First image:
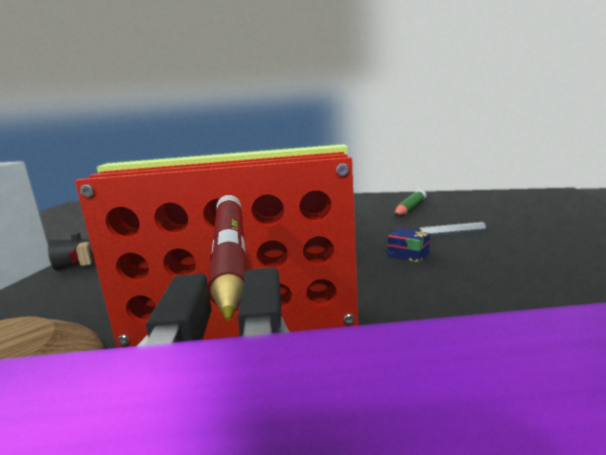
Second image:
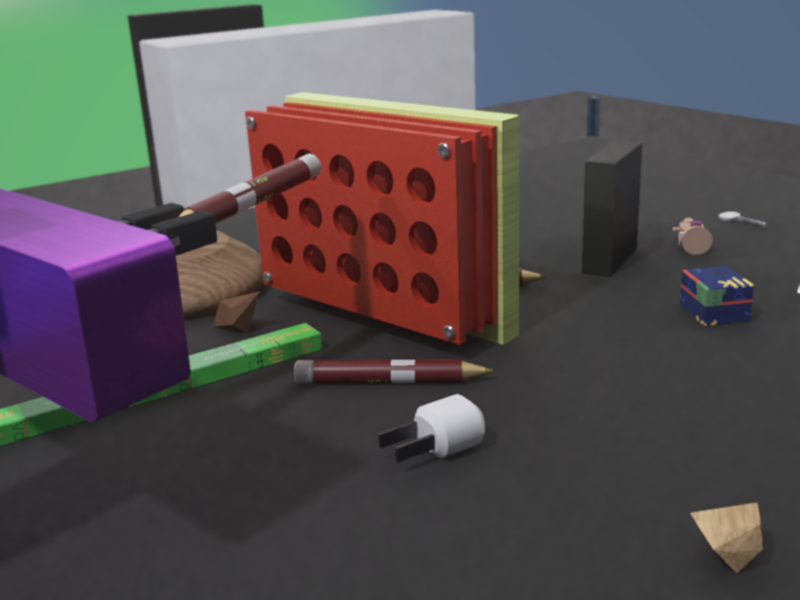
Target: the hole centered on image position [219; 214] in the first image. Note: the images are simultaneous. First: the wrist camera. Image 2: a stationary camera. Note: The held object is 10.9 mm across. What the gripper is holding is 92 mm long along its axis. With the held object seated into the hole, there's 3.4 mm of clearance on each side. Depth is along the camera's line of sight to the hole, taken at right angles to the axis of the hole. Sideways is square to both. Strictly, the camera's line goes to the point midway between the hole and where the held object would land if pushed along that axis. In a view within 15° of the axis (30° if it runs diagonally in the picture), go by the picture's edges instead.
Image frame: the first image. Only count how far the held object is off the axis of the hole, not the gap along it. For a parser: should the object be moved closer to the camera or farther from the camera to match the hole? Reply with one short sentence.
It should be moved farther from the camera.
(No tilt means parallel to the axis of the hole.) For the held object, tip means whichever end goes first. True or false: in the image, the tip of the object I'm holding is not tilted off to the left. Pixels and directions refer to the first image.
False
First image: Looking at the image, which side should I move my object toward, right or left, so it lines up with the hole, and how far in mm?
Left, 2 mm
